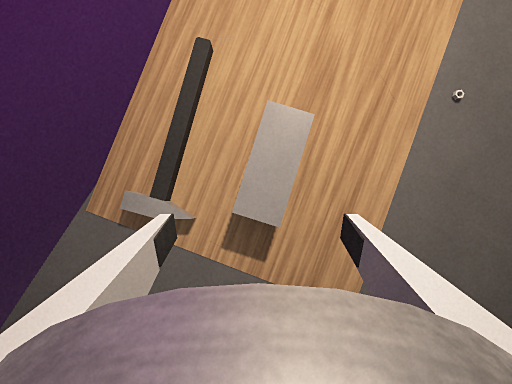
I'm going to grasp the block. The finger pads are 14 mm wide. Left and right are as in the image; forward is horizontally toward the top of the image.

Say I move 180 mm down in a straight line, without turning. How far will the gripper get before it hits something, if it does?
About 174 mm
